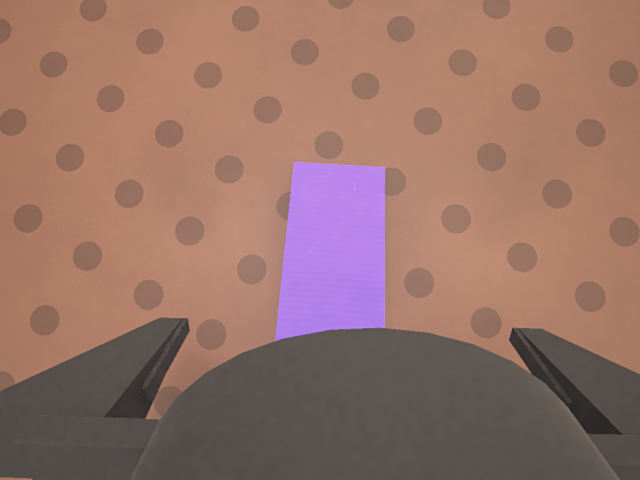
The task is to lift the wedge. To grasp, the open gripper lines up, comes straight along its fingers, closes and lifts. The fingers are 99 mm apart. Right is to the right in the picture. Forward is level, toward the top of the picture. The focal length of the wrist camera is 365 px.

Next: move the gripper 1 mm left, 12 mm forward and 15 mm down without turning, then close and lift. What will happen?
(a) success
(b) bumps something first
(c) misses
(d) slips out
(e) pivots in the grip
a

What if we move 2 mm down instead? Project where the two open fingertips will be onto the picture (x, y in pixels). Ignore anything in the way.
(191, 323) and (507, 332)

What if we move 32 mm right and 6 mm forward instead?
(292, 303) and (614, 312)

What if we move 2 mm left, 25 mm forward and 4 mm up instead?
(181, 241) and (506, 249)
